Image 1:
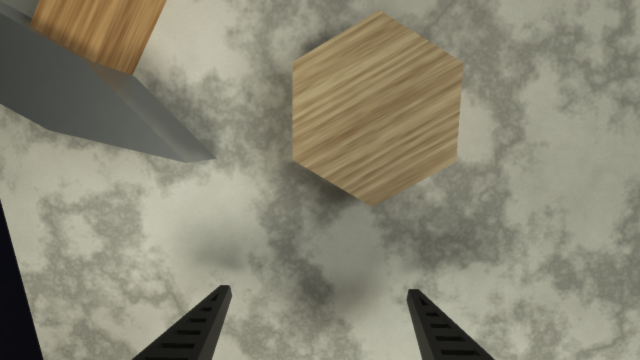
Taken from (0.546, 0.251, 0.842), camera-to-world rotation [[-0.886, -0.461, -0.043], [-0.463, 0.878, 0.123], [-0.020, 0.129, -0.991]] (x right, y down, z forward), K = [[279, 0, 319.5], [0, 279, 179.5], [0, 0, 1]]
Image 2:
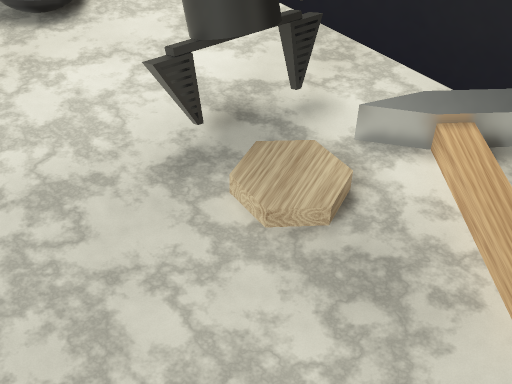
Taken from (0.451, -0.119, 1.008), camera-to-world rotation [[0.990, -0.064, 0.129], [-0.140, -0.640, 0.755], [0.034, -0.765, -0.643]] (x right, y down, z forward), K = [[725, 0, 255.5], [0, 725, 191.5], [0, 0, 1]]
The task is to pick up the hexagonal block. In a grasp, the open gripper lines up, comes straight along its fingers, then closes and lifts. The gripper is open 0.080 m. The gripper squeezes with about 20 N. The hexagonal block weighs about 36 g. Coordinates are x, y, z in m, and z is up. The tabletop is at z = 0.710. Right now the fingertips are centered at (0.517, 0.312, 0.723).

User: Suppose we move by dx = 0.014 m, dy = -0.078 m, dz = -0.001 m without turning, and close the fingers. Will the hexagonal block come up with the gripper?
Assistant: Yes.
